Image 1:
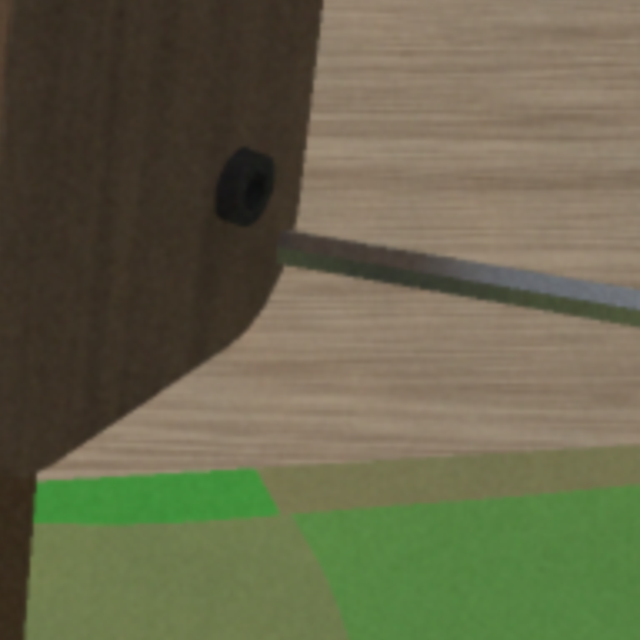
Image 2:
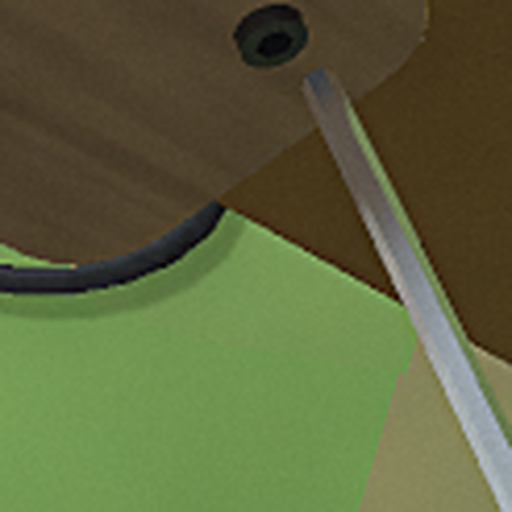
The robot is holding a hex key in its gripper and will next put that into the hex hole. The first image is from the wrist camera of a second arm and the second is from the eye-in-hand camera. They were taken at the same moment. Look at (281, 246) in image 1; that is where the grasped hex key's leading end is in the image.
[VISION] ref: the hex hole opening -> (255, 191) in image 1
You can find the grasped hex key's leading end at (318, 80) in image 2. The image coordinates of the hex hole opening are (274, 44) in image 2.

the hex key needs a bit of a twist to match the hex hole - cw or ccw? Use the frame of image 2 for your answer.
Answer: cw

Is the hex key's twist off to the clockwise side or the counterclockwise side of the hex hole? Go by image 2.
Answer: counterclockwise

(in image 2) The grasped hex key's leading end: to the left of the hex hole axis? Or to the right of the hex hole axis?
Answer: Right

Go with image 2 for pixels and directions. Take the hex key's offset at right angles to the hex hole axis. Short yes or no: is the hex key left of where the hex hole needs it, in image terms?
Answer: No

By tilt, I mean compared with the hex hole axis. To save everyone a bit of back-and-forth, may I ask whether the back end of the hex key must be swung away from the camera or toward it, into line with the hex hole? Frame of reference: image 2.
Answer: Away

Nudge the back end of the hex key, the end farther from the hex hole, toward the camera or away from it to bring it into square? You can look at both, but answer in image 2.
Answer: Away from it

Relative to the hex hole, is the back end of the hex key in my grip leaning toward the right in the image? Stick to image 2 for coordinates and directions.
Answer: Yes

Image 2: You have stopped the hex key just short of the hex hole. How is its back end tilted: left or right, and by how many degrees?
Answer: Right, 2.5°

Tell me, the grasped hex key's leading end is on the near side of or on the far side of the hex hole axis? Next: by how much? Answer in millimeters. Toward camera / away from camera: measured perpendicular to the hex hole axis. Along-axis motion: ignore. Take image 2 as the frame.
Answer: Far side, 3.6 mm

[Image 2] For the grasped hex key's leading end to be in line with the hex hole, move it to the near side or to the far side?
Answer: Near side
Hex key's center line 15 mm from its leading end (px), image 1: (468, 278)
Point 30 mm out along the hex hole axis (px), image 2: (394, 346)
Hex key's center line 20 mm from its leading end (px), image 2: (399, 248)
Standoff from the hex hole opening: 2.4 mm
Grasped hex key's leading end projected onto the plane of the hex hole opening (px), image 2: (309, 58)
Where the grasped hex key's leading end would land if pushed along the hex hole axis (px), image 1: (254, 236)
